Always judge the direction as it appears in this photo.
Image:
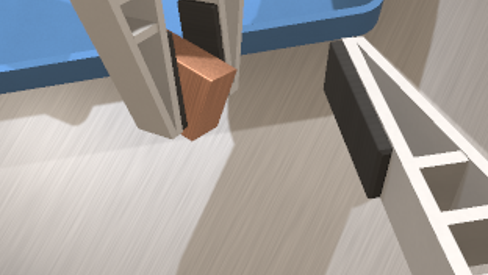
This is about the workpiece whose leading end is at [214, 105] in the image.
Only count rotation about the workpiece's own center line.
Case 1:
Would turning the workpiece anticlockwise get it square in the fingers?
Yes
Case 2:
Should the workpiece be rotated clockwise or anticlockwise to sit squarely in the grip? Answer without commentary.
Anticlockwise
